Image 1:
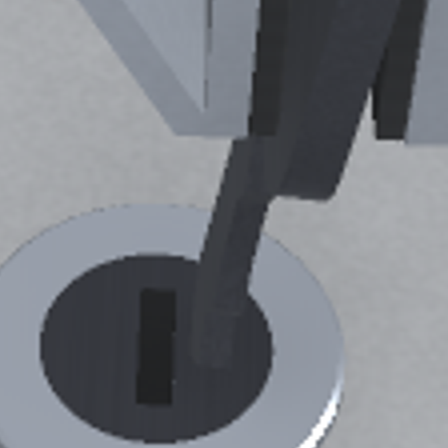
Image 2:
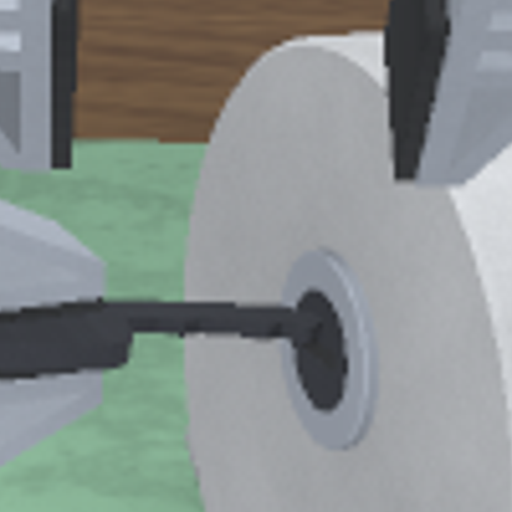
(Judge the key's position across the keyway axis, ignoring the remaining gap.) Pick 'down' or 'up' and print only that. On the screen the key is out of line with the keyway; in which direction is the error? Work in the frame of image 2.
up

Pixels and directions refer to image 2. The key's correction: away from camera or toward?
Away from the camera.

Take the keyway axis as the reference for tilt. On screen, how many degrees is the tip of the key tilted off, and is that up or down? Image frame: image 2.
7°, down

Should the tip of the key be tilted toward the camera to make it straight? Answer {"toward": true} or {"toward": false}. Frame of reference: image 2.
{"toward": true}

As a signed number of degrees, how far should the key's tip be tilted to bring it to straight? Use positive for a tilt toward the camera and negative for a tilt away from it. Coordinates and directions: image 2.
+2°

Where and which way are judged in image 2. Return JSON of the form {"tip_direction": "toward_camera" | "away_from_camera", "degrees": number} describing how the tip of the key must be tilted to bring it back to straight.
{"tip_direction": "toward_camera", "degrees": 2}
